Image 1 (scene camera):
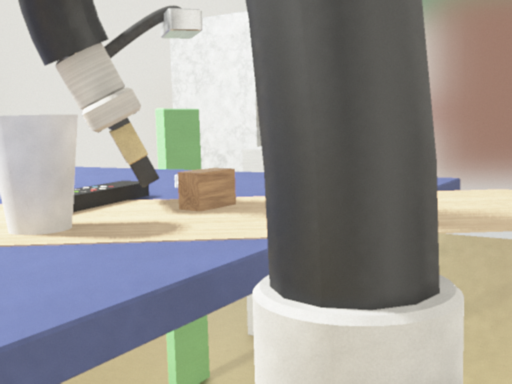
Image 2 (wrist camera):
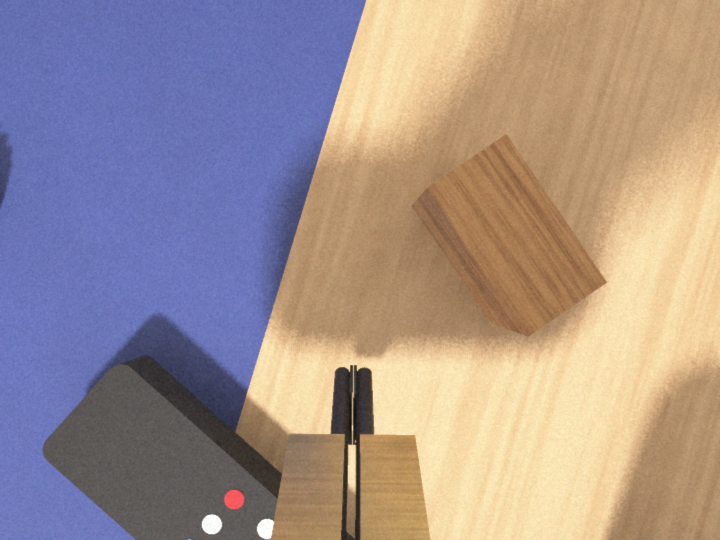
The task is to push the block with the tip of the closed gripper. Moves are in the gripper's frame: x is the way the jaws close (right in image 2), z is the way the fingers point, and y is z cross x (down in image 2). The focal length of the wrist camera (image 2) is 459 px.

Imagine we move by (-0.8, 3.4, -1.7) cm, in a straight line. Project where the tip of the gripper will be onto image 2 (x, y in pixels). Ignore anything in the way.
(328, 499)

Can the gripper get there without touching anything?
Yes

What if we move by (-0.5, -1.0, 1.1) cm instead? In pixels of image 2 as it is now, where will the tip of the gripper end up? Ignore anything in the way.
(341, 348)

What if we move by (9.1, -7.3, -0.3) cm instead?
(688, 195)

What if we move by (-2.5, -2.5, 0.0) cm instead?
(277, 330)

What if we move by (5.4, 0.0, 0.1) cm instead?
(507, 389)
